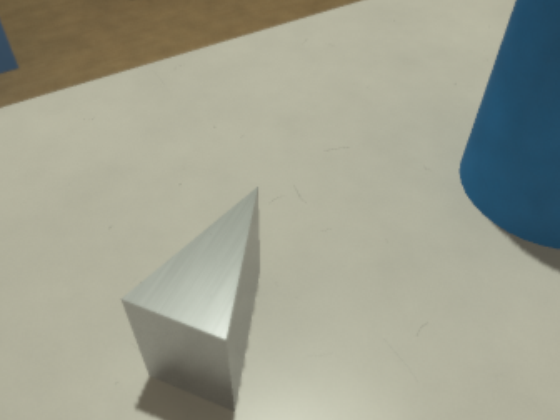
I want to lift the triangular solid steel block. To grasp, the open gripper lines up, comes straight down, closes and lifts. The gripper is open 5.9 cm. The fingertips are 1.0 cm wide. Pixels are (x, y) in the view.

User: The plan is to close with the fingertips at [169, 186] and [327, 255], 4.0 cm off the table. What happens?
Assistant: It's held firmly, and lifts cleanly.
